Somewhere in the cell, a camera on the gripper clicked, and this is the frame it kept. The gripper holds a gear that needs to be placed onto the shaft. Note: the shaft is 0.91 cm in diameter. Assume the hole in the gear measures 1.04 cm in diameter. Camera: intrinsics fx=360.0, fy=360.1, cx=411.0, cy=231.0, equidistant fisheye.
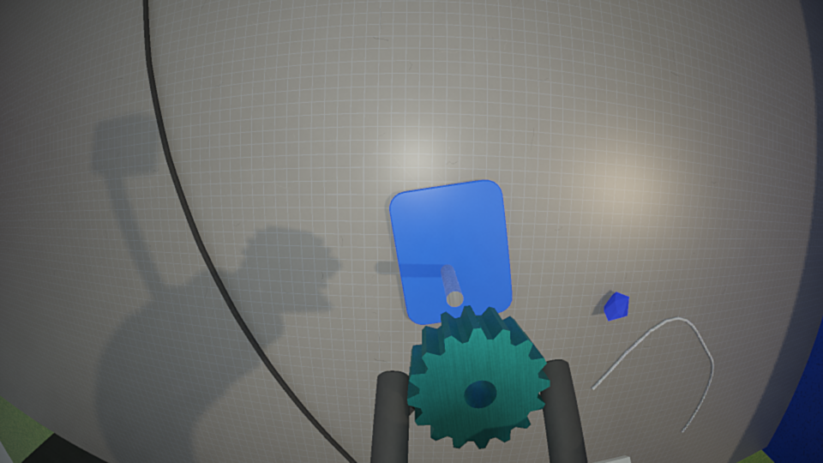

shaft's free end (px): (455, 299)
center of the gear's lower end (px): (471, 363)
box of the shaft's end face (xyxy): [446, 291, 463, 307]
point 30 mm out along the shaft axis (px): (461, 323)
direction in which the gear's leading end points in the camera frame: [0.03, -0.09, 1.00]
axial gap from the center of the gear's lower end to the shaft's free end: 64 mm
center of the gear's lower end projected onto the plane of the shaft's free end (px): (454, 299)
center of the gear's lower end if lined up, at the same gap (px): (471, 362)
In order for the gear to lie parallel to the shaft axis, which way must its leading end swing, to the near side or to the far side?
near side
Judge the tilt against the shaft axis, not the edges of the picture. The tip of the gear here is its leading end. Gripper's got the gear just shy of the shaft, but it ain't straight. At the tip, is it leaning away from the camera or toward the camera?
Away
